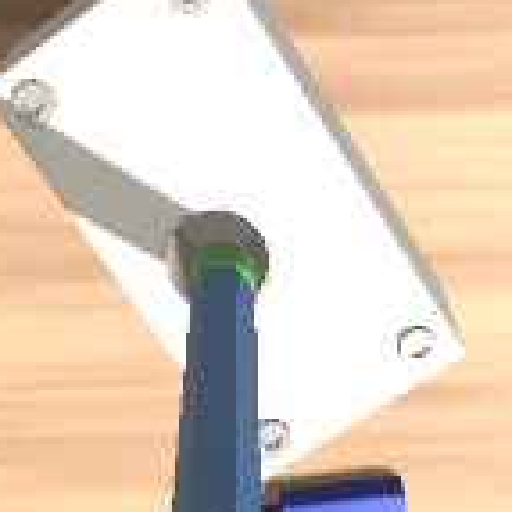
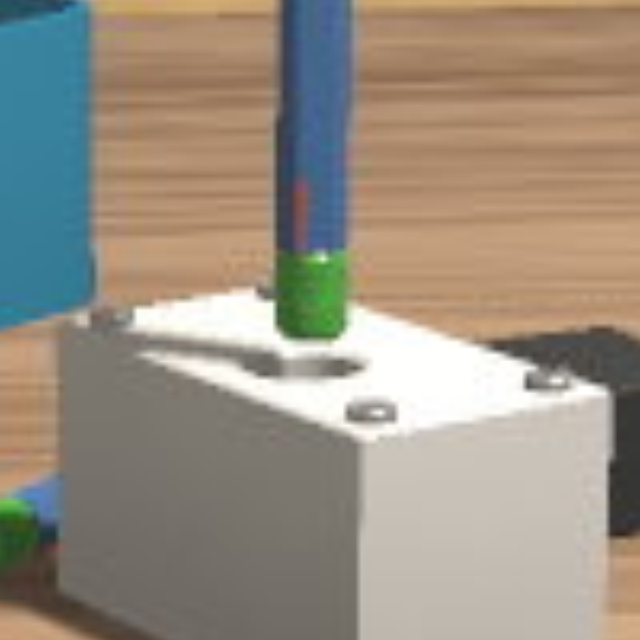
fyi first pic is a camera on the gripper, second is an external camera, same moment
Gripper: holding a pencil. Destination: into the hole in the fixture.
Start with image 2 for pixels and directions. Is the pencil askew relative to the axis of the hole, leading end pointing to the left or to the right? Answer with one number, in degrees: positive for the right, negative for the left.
-0.2
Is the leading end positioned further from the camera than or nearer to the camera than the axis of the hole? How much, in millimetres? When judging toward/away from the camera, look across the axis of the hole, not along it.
0 mm
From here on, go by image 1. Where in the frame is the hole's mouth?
[217, 263]
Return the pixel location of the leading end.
[223, 270]
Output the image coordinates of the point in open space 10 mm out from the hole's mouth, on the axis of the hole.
[215, 282]
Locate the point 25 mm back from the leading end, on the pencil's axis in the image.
[222, 325]
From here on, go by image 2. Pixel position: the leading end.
[311, 335]
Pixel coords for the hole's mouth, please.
[303, 363]
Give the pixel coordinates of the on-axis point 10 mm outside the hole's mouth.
[303, 288]
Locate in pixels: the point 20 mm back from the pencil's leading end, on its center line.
[313, 182]
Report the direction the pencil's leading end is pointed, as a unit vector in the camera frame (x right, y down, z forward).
[0.04, 0.94, 0.33]
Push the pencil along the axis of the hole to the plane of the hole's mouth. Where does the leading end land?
[311, 363]
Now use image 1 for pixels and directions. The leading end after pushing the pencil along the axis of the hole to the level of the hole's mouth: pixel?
[223, 263]
